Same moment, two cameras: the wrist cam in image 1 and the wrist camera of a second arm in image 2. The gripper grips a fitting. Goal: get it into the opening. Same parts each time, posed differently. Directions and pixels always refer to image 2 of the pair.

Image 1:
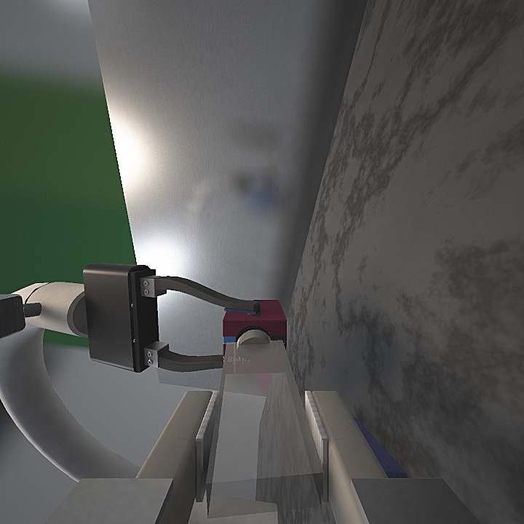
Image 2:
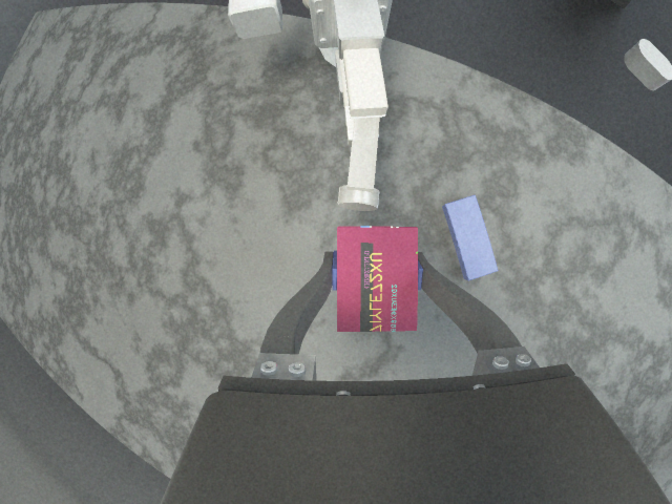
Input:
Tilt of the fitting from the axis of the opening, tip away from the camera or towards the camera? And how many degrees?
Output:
3° towards

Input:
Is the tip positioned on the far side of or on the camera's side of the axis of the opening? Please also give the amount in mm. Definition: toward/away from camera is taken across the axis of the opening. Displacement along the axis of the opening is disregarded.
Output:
0.0 mm
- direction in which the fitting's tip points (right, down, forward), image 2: [-0.11, 0.99, -0.07]

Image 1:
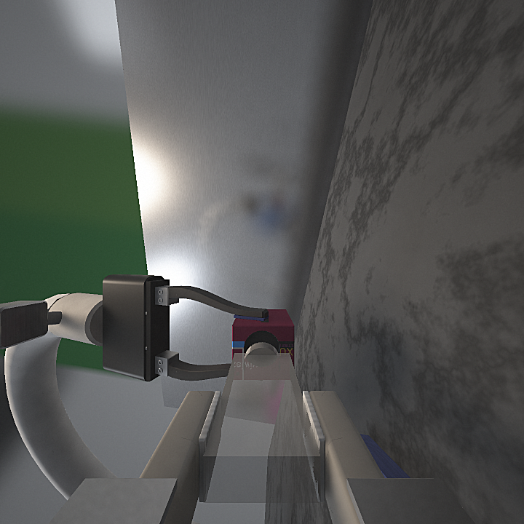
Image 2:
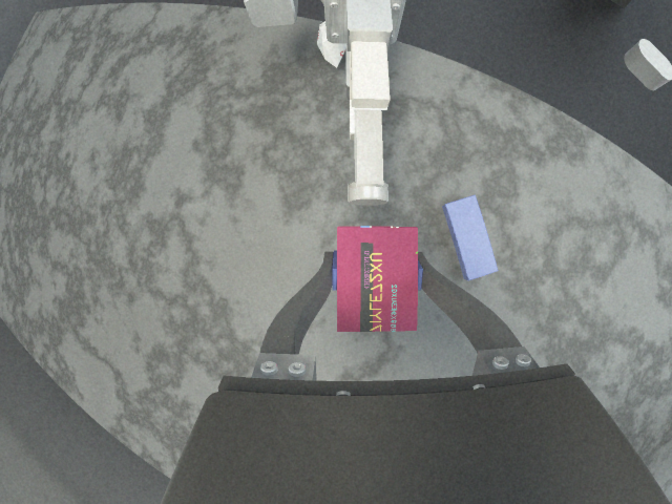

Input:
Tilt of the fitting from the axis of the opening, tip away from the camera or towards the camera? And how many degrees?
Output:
0°

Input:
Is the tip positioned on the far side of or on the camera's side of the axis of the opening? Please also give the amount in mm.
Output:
0.0 mm
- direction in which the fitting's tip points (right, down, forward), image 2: [0.00, 1.00, -0.03]

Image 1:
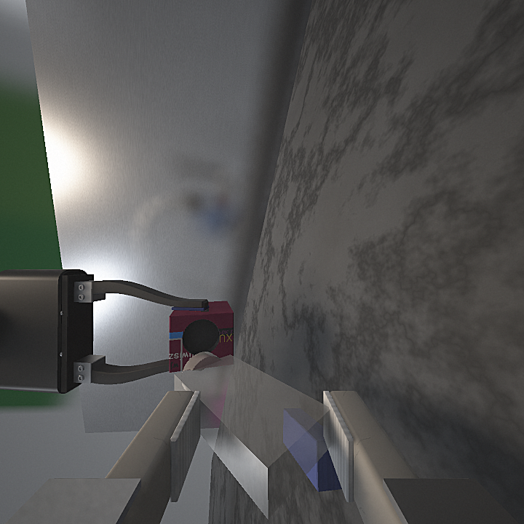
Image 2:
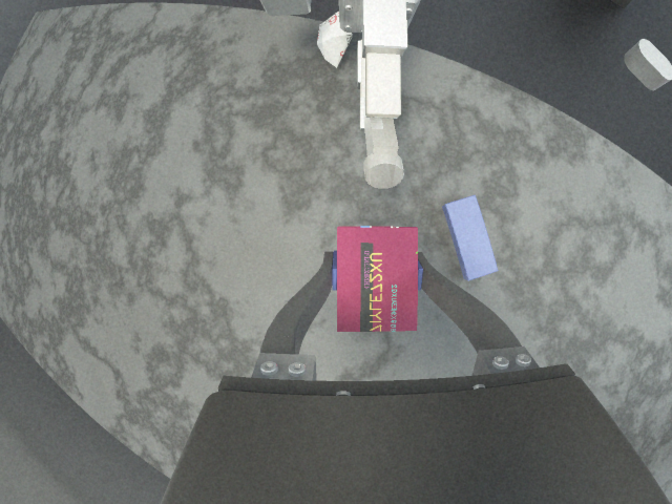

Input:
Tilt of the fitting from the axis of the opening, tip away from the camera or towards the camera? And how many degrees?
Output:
28° towards
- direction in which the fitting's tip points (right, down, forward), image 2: [0.01, 0.87, -0.49]

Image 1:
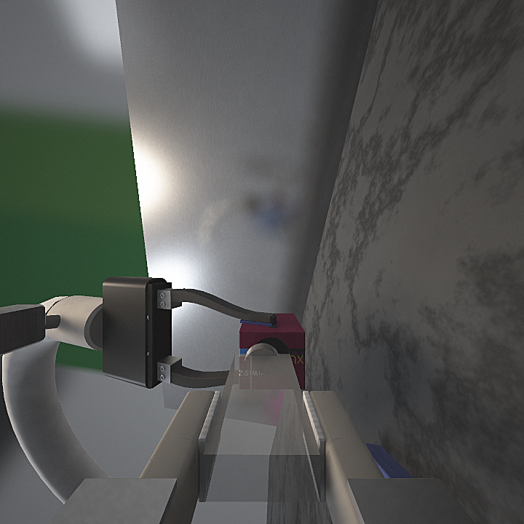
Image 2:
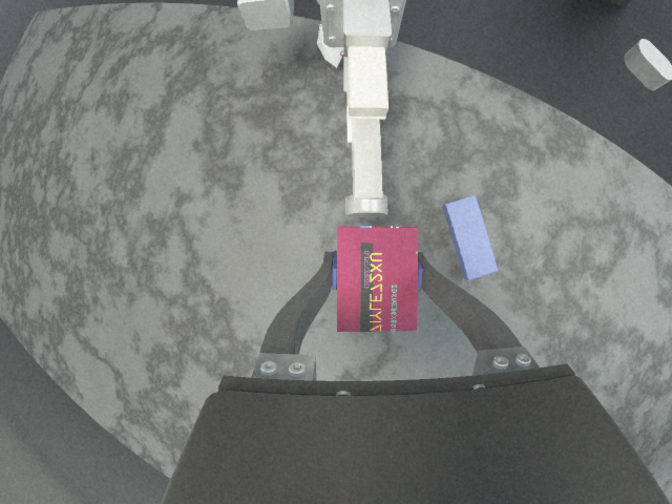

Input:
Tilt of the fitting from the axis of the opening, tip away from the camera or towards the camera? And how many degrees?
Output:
0°

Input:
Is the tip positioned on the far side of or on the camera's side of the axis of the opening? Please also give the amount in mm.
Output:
6.0 mm to the camera's side
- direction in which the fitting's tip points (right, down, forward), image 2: [0.01, 1.00, -0.02]

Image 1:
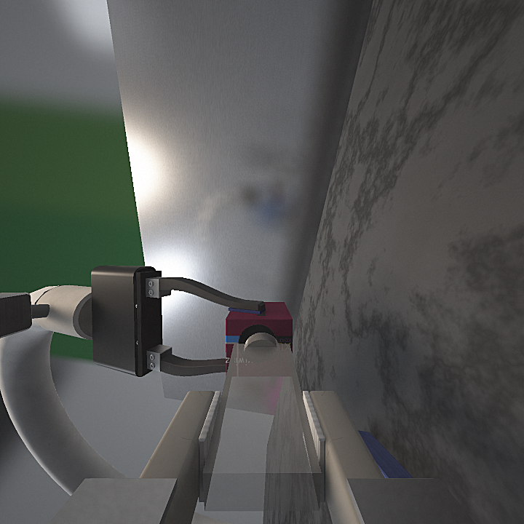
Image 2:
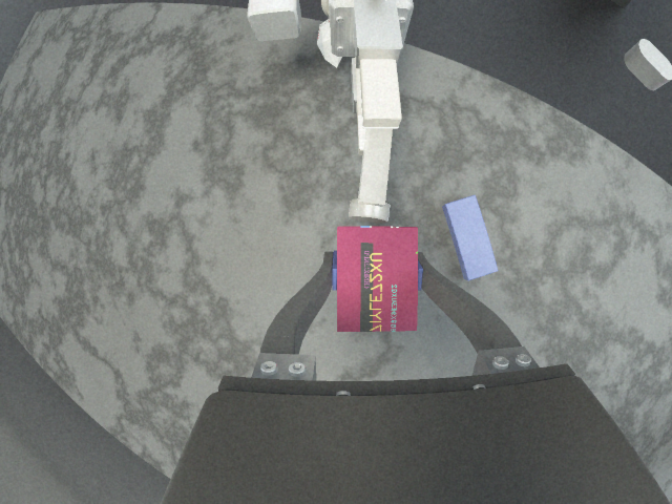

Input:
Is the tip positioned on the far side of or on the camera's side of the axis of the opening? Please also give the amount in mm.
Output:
2.7 mm to the far side
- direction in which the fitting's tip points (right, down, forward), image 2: [-0.12, 0.99, -0.03]
